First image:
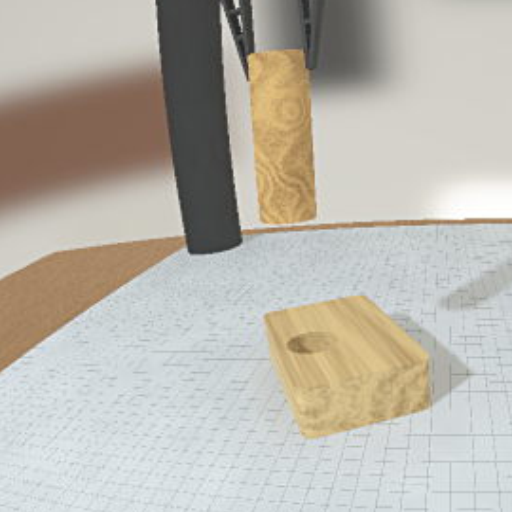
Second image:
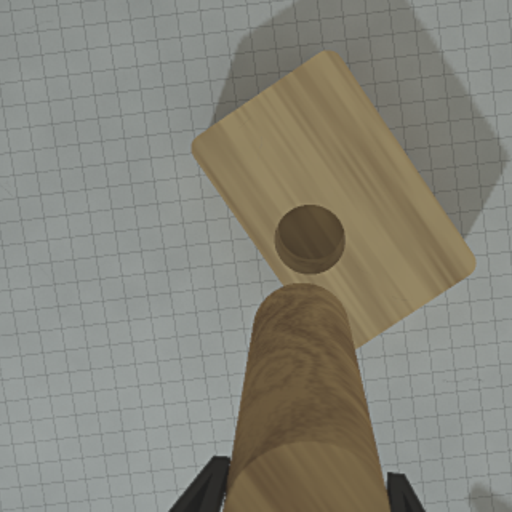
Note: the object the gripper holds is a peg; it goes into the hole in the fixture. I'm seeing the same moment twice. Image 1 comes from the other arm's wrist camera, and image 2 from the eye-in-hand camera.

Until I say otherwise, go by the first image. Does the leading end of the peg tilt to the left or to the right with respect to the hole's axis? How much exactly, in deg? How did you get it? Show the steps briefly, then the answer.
Leading end at [288, 217]
50 mm back along its center line: [281, 121]
If it were straight, that would be at [277, 122]
The difference has a component of 4.7 px to the right
At about 2.02 px/mm, that's 4.7 / 2.02 = 2.3 mm
Its tail end leans asin(2.3 / 50) = 3° that way, so its leading end points to the left
=> 3° left
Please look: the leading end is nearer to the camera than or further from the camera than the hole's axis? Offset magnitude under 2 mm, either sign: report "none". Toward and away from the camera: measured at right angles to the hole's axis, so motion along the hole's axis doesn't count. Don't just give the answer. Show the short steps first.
The first image: leading end at [288, 217], hole at [312, 342]
The second image: leading end at [301, 330], hole at [309, 239]
Let g be the gap along the axis, d the offset away from the first image's camera, and s the offset to the right in the first image
s ≈ -4.0 mm
In the first image it looks 65.3 mm out along the axis: 0.91 g + 0.42 d = 65.3
In the second image it looks 27.2 mm out along the axis: 0.25 g - 0.84 d - 0.49 s = 27.2
Solving: g = 75.3 mm, d = -7.6 mm
=> Nearer
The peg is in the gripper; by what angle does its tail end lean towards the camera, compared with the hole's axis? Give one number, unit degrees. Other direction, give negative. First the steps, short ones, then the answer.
If it were straight, the peg would be seen about 80° from end-on
It's seen about 78° from end-on
Its tail end leans 80 - 78 = 2° nearer to the camera, so its leading end points further from the camera
=> 2
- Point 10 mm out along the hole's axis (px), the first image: [309, 326]
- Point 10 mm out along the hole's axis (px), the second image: [309, 246]
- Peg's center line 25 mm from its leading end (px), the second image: [302, 367]
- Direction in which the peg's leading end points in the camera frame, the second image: [-0.05, -0.08, 1.00]
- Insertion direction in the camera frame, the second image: [0.01, -0.07, 1.00]
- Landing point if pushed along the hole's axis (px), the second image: [308, 259]
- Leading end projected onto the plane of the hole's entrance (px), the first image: [305, 348]
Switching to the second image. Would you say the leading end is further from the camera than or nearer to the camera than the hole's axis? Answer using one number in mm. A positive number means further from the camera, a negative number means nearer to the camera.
8.5
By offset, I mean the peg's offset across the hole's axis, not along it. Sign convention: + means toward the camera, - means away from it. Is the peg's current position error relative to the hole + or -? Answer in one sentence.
The error is -.
